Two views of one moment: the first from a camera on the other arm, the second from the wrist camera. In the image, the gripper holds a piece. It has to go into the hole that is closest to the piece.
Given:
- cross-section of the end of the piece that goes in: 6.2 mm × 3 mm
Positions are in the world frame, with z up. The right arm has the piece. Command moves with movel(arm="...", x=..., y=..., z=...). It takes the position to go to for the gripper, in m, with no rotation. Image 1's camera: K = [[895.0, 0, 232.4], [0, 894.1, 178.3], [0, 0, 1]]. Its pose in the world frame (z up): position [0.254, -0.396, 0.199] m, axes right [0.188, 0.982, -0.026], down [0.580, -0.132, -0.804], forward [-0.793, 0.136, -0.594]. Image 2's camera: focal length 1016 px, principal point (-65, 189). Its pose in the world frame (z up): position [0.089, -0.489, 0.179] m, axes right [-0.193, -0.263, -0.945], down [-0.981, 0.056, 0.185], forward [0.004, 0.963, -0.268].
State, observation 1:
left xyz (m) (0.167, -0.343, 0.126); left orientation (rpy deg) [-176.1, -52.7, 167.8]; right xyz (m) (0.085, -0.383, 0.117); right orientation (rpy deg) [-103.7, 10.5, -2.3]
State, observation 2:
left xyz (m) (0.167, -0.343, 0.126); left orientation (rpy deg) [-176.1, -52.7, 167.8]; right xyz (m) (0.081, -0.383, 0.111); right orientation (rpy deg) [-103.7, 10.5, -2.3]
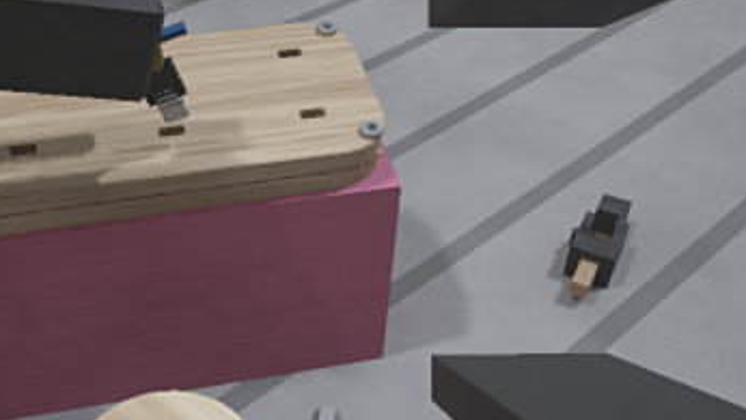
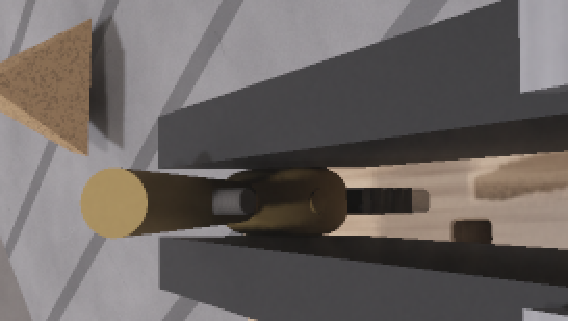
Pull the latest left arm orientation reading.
[-176.1, -52.7, 167.8]
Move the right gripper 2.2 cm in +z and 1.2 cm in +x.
movel(arm="right", x=0.093, y=-0.383, z=0.133)
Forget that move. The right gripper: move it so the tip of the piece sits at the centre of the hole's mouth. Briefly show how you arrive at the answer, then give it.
Now at (0.081, -0.383, 0.111)
Move by (-0.006, -0.001, -0.008)
x: 0.081 - 0.006 = 0.075
y: -0.383 - 0.001 = -0.384
z: 0.111 - 0.008 = 0.103
=> movel(arm="right", x=0.075, y=-0.384, z=0.103)
